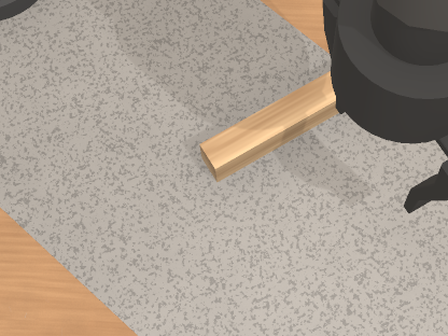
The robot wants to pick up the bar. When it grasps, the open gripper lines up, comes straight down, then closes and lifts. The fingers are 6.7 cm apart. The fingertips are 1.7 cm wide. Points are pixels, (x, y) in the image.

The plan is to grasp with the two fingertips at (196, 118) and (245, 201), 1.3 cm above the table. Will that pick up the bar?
Yes
